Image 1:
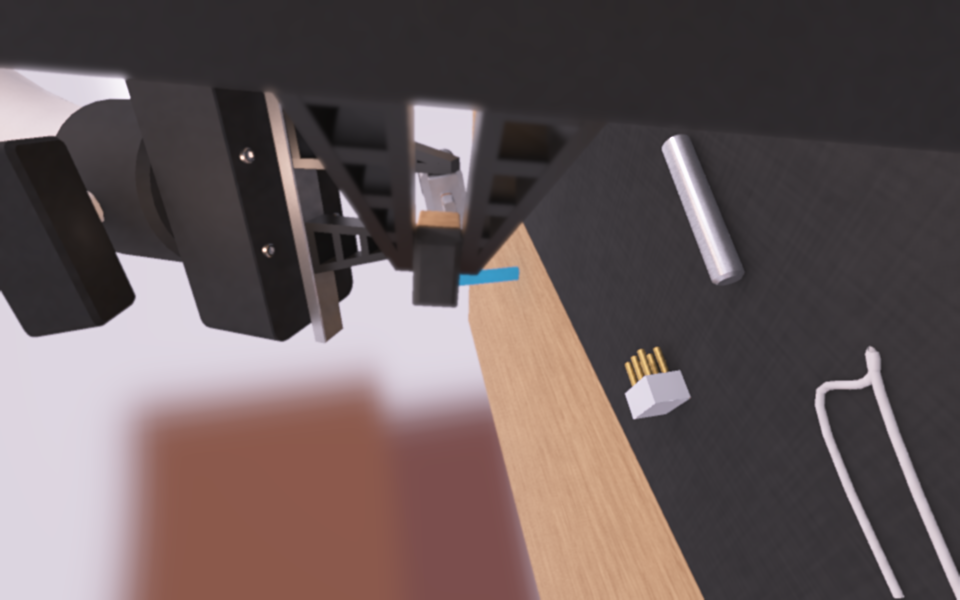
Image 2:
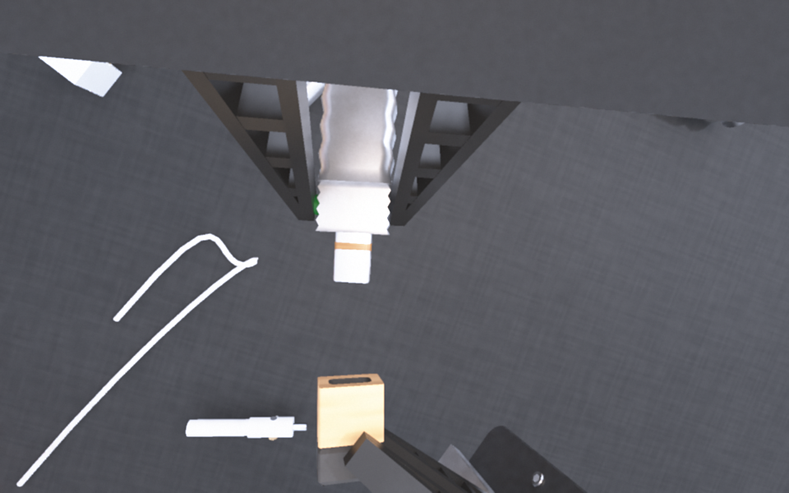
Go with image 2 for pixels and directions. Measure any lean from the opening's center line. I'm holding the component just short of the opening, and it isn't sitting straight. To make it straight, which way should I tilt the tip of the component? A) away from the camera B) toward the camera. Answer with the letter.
B

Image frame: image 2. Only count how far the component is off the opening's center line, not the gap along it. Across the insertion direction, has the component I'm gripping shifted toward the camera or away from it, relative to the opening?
It has shifted away from the camera.

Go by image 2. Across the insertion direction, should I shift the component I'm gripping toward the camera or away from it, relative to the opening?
I should shift it toward the camera.

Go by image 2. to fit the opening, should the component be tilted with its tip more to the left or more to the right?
right

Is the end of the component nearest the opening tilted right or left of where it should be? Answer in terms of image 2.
left
